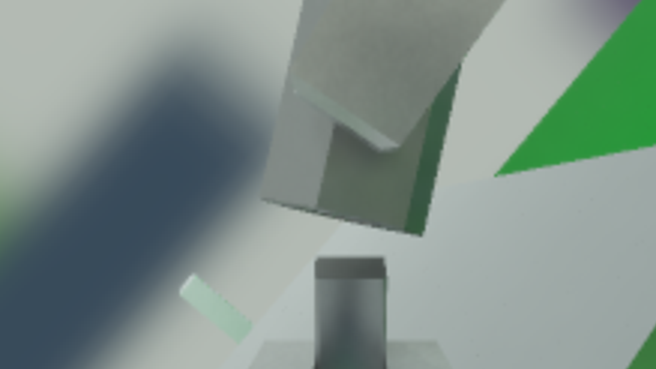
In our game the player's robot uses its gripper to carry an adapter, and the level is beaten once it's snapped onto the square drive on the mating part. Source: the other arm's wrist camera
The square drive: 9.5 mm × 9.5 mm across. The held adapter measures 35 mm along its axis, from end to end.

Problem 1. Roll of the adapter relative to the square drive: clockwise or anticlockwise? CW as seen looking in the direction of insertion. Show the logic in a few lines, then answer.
Across its leading end, its midline runs from (274, 204) to (414, 234)
Matched to the square drive, that would run from (269, 202) to (415, 235)
So it's rolled about 19° clockwise
=> clockwise

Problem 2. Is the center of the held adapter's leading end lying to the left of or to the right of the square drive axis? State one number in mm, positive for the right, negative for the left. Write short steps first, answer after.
Leading end at (342, 218), square drive at (350, 266)
Gap along the axis ≈ 5.4 mm
Pushed straight on, it lands at (342, 256)
Its miss has a component of 7.5 px to the left
Scale that way ≈ 7.36 px/mm
Offset = 7.5 / 7.36 = 1.0 mm
=> -1.0

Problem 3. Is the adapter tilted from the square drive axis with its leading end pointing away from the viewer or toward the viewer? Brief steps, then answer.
If it were straight, the adapter would be seen about 75° from end-on
It's seen about 92° from end-on
Its tail end leans 92 - 75 = 17° away from the viewer, so its leading end points toward the viewer
=> toward

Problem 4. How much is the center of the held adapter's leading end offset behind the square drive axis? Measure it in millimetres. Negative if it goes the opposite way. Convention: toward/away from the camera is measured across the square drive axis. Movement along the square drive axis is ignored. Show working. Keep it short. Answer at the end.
Leading end at (342, 218), square drive at (350, 266)
Gap along the axis ≈ 5.4 mm
Pushed straight on, it lands at (342, 256)
Its miss has a component of 10.7 px away from the viewer
Scale that way ≈ 2.28 px/mm
Offset = 10.7 / 2.28 = 4.7 mm
=> 4.7

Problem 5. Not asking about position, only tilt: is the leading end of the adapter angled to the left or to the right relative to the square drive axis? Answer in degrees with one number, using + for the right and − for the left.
-13

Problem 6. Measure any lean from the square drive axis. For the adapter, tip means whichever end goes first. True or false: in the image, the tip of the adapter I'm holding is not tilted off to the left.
False

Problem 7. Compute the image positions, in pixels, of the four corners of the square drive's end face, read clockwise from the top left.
(315, 256), (384, 255), (387, 278), (313, 278)

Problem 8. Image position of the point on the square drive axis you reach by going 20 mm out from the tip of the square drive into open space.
(350, 117)

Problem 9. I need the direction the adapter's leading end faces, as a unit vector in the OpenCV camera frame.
[-0.22, 0.98, 0.00]

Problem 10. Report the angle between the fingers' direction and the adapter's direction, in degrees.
22

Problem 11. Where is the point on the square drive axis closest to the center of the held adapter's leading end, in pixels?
(350, 228)
